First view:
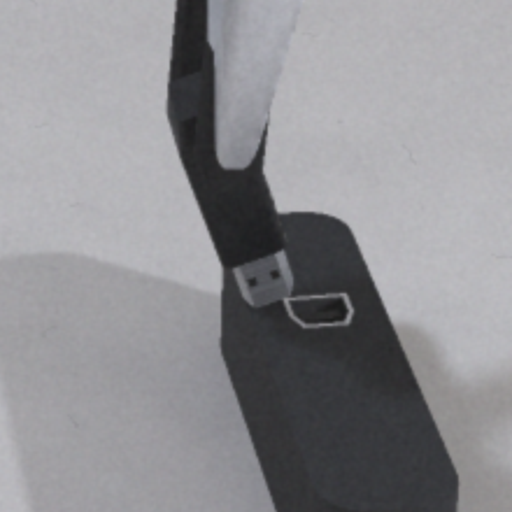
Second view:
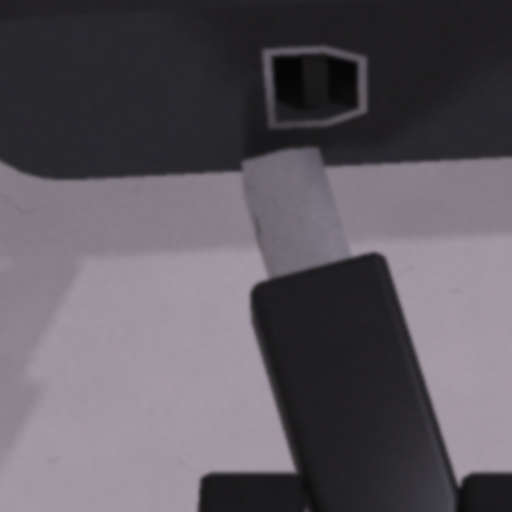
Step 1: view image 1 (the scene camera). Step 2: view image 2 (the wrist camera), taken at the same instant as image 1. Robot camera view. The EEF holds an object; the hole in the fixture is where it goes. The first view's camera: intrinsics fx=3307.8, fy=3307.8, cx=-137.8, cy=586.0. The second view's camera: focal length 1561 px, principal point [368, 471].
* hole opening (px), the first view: [320, 310]
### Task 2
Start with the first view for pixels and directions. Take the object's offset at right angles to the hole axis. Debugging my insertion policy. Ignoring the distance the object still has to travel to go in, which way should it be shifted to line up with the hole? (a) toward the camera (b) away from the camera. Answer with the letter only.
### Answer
a
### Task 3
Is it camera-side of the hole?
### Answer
No.
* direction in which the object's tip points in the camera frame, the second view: [-0.29, -0.94, 0.19]
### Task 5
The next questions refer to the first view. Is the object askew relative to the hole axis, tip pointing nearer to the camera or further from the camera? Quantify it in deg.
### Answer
17° further
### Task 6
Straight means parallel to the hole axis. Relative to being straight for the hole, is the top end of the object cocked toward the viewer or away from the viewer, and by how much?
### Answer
Toward the viewer, 17°
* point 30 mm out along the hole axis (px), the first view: [328, 133]
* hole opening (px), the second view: [316, 87]
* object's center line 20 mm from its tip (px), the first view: [234, 197]
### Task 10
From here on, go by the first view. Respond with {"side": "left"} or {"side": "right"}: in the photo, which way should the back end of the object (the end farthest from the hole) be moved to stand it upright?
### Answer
{"side": "right"}
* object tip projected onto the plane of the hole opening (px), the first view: [267, 302]
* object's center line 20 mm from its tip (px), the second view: [339, 364]
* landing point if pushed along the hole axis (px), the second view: [278, 146]
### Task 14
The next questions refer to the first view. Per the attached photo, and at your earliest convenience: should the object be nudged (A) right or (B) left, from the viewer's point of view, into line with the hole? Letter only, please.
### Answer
A
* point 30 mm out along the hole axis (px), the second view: [334, 356]
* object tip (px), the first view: [268, 287]
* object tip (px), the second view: [279, 167]
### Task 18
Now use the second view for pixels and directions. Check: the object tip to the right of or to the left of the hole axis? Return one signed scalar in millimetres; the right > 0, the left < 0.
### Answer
-3.8
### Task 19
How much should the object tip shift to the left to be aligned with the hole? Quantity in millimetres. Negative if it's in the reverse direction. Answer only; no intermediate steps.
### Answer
-3.8
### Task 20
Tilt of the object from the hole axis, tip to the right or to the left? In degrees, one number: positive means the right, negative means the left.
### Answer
-13
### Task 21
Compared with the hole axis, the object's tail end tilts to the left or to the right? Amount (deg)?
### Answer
13° right
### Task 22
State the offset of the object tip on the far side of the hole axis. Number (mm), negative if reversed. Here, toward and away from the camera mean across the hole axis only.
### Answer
7.4
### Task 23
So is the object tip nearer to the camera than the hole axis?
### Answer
no
